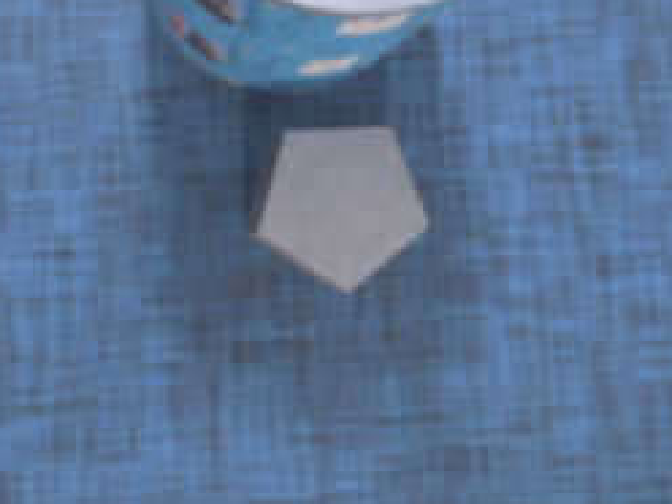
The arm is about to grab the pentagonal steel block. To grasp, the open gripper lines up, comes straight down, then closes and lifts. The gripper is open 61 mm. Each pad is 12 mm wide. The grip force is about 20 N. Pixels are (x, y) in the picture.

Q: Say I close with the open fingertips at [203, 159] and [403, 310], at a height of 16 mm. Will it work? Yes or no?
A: Yes
